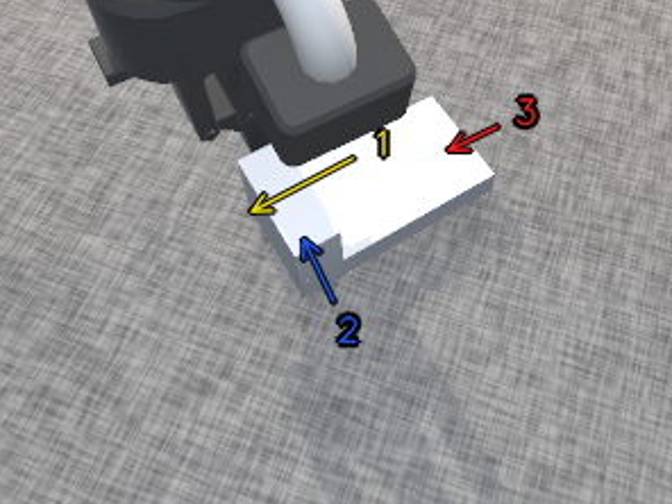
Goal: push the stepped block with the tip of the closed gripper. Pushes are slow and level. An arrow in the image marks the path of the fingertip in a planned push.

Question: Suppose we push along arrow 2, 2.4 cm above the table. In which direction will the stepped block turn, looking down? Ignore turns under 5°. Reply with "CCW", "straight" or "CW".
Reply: CW
